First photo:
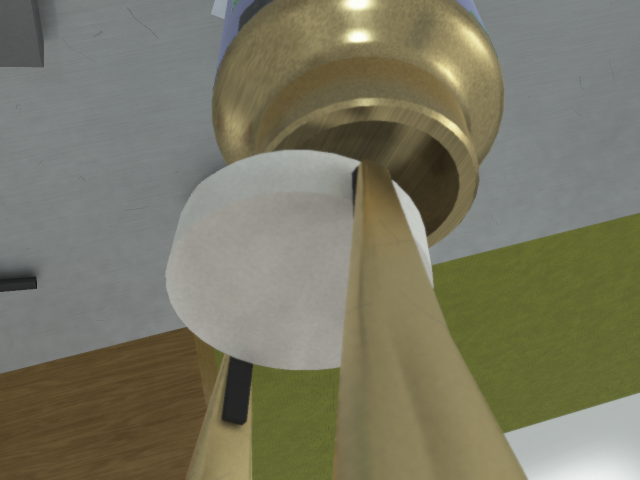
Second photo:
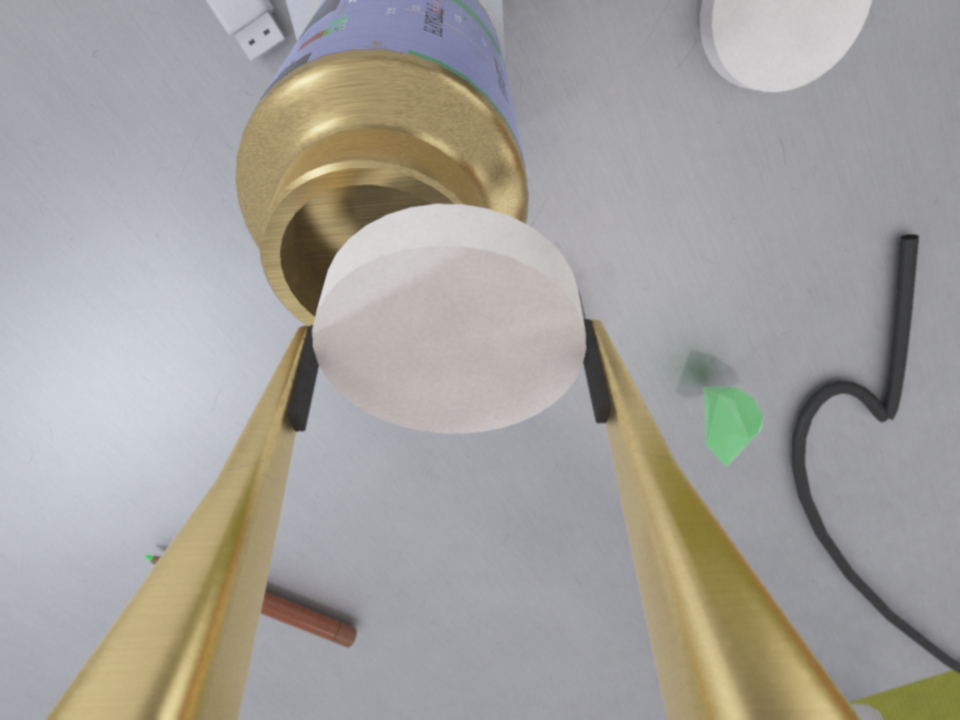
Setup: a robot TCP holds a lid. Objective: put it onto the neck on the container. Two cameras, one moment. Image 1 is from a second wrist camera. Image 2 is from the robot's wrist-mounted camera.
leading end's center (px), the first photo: [301, 250]
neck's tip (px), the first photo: [366, 196]
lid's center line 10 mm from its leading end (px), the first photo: [300, 287]
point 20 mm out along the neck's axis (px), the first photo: [375, 274]
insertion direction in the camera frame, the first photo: [-0.03, -0.73, 0.68]
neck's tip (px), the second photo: [376, 270]
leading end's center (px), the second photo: [452, 312]
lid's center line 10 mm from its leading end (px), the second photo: [450, 348]
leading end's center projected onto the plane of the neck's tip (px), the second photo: [452, 296]
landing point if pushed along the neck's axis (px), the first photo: [301, 232]
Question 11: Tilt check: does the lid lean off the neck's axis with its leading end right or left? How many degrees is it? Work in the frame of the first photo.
right, 2 degrees
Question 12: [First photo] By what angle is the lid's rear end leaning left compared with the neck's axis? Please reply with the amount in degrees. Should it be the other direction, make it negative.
+2
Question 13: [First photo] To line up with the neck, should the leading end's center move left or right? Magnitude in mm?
right, 13.7 mm
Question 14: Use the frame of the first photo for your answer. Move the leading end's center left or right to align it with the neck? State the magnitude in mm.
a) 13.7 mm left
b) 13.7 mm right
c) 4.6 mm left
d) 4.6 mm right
b
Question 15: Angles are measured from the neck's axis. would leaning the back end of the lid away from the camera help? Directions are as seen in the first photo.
yes
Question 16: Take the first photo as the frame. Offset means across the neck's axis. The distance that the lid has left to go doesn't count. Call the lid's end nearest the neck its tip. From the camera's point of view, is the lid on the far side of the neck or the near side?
The far side
